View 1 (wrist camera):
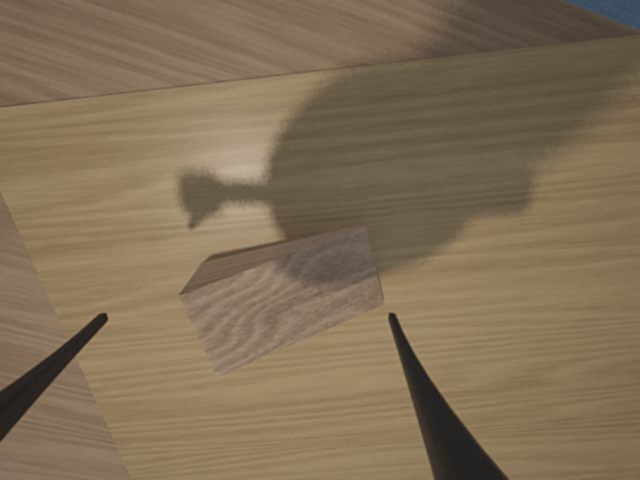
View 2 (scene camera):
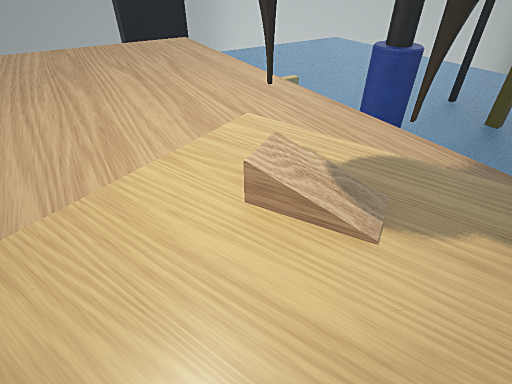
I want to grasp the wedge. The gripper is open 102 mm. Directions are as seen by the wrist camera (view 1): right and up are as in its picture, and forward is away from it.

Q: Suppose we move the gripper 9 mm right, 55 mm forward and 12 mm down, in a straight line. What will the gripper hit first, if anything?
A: Nothing
